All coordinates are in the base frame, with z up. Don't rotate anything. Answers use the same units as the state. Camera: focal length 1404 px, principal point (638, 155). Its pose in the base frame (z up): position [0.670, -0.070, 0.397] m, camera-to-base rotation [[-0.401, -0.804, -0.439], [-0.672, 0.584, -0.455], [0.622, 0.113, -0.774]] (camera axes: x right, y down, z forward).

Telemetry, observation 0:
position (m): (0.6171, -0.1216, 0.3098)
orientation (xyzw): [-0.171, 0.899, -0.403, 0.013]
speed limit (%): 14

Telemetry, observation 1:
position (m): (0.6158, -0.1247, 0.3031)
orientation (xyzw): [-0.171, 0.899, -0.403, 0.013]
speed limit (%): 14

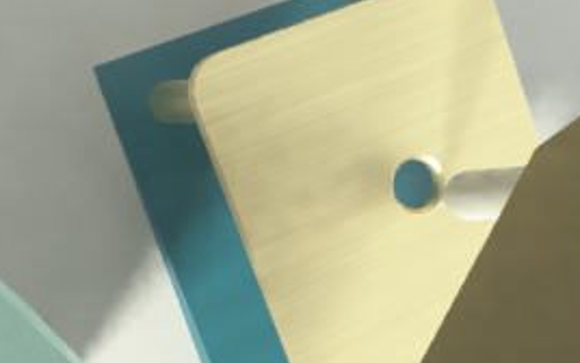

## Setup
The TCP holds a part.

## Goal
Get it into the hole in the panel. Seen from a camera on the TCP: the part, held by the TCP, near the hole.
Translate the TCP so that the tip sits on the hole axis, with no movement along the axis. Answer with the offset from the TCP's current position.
(0.0029, 0.0016, -0.0003)

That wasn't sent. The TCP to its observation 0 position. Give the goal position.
(0.6171, -0.1216, 0.3098)
